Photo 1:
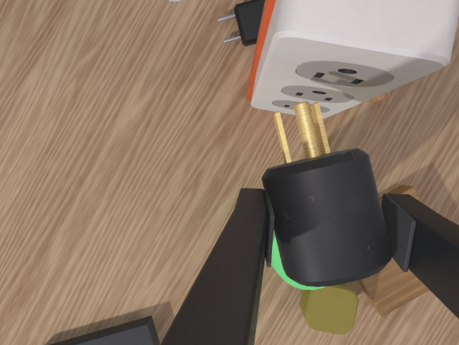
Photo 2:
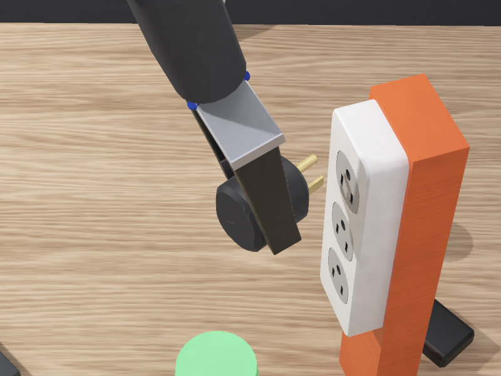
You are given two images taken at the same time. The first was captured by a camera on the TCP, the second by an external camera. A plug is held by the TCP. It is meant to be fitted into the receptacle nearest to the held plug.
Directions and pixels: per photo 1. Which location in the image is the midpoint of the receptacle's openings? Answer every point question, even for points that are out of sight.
[342, 75]
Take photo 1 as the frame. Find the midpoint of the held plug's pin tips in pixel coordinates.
[297, 105]
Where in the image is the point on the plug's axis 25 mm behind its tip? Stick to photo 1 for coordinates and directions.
[316, 183]
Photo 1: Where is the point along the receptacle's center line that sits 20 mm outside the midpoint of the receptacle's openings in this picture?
[330, 137]
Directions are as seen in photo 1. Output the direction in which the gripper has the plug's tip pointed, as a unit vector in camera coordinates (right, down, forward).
[-0.23, -0.97, -0.02]
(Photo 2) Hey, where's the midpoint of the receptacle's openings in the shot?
[347, 182]
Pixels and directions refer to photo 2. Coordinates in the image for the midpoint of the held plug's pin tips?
[314, 165]
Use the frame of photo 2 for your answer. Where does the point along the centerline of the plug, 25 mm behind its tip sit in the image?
[277, 192]
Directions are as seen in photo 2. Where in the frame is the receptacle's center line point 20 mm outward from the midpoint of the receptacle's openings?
[308, 193]
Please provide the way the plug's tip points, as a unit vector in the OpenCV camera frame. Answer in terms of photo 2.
[0.75, -0.51, 0.43]
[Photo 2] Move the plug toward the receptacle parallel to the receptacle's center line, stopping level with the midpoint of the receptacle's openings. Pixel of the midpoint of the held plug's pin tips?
[338, 159]
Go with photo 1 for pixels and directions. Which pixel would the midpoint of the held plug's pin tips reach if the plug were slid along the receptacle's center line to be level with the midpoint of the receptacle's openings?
[304, 66]
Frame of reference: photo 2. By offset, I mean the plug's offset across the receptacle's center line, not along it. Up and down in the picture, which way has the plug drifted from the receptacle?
Up
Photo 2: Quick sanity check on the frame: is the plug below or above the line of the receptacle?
Above
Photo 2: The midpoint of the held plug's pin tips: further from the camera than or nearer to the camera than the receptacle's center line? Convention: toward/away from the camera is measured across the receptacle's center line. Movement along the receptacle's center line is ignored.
Further
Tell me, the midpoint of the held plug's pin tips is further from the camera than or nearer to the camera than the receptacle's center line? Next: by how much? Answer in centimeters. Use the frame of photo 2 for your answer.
Further, 0.51 cm
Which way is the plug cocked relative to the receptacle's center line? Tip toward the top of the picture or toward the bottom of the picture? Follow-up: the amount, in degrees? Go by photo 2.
Up, 17.8°
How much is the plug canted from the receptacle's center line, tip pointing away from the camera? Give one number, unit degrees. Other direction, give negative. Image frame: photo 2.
+15.4
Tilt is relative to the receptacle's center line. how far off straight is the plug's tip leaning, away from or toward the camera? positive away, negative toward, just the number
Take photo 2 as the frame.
+15.4°
